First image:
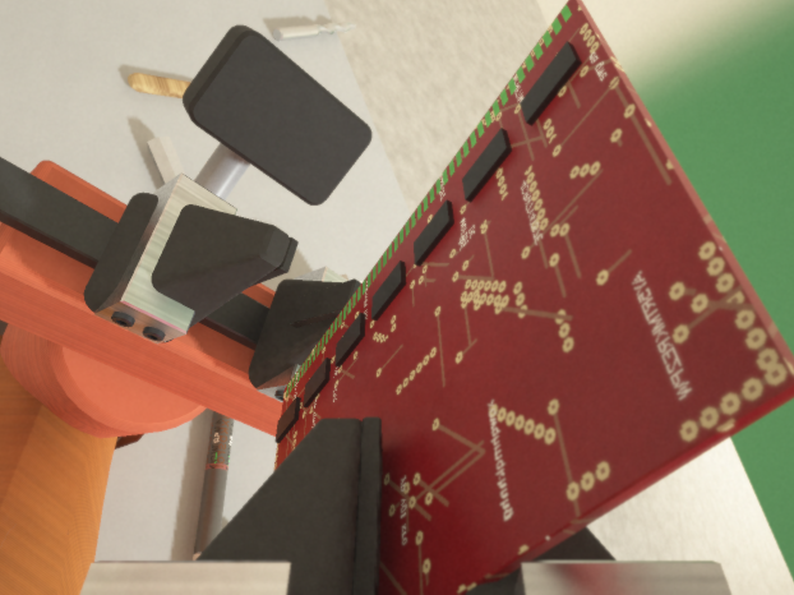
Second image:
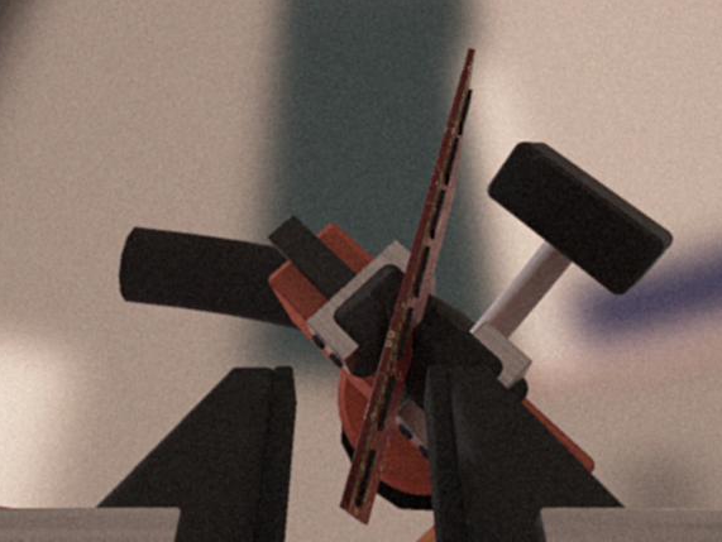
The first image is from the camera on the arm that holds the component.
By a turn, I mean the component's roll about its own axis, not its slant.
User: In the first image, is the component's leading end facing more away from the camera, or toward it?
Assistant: away

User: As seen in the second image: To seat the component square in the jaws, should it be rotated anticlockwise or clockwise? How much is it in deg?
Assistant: 30° clockwise
